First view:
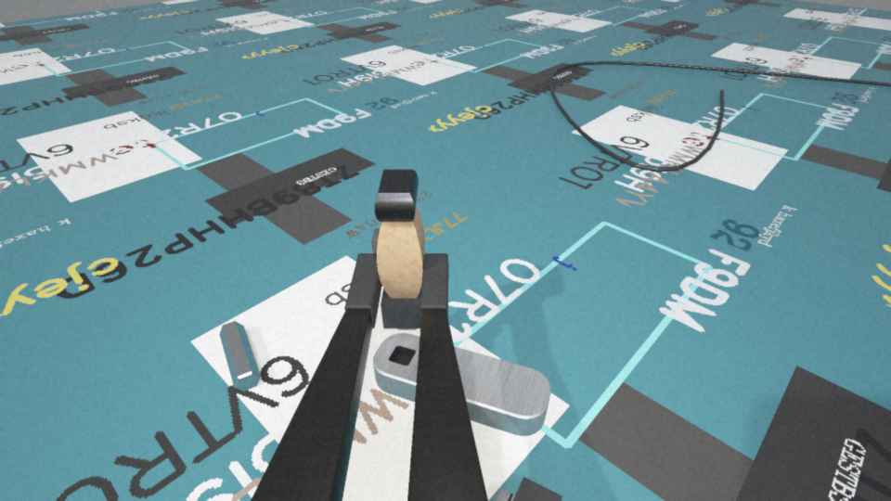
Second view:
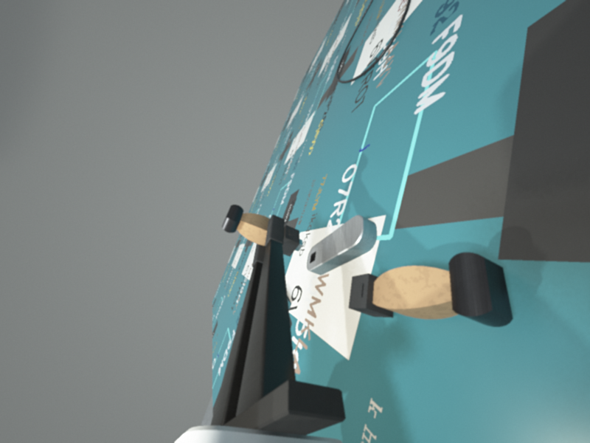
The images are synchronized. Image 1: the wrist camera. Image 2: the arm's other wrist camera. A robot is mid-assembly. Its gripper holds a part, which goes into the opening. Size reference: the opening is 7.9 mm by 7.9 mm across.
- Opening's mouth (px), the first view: (402, 355)
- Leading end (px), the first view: (407, 323)
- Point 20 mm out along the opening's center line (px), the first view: (398, 316)
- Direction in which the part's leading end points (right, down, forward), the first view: [0.00, 0.79, 0.61]
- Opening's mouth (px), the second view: (312, 257)
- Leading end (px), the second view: (300, 245)
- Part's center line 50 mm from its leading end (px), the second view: (237, 220)
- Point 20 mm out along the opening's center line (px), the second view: (289, 248)
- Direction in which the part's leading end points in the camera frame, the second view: [0.88, 0.38, 0.28]
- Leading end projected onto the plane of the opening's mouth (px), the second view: (313, 251)
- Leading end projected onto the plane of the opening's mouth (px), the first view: (409, 345)

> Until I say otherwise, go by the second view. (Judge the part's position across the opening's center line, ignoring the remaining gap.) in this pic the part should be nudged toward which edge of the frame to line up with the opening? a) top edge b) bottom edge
b

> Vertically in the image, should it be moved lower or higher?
Lower

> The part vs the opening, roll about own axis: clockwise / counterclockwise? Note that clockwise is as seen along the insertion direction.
Counterclockwise

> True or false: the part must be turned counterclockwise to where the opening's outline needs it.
False

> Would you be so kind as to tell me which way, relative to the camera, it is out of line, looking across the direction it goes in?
Away from the camera

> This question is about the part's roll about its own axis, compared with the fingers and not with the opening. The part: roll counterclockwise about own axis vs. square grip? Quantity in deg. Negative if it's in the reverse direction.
0
